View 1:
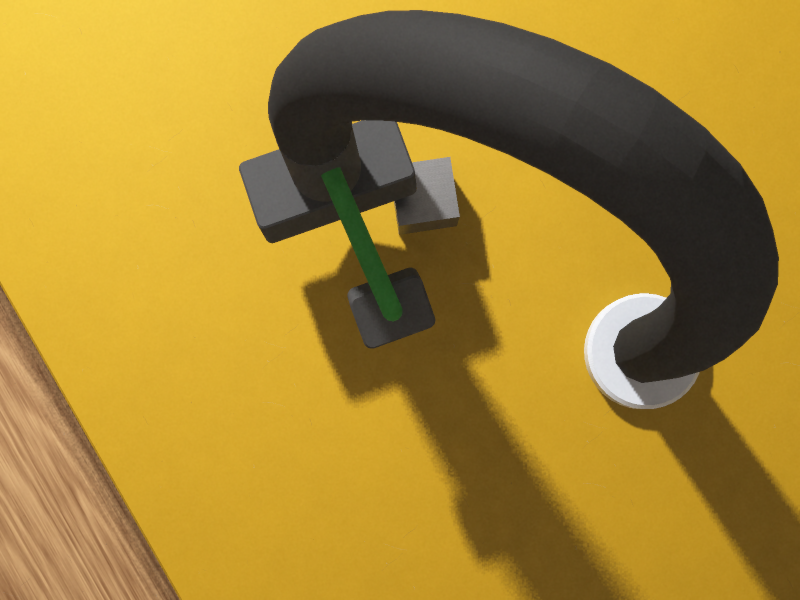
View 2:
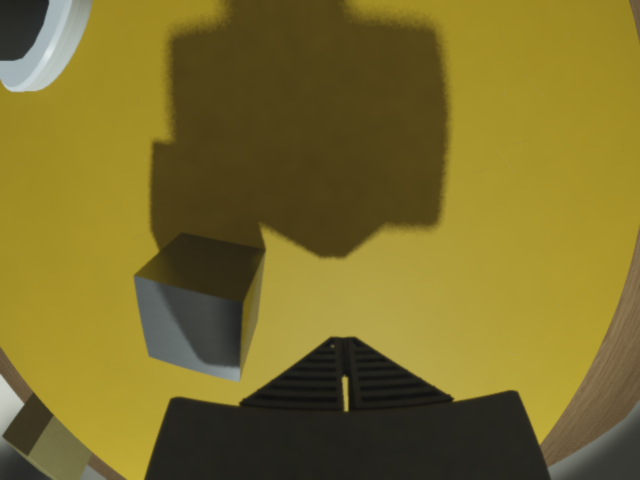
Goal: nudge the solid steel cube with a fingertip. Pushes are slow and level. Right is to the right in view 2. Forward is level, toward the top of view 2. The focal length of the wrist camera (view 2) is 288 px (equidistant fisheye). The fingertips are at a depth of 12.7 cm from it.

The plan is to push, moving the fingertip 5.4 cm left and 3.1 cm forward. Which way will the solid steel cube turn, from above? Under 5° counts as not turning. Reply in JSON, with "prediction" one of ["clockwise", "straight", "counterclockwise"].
{"prediction": "counterclockwise"}

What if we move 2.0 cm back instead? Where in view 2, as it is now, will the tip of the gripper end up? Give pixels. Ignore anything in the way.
(340, 369)

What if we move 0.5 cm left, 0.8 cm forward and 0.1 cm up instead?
(331, 328)
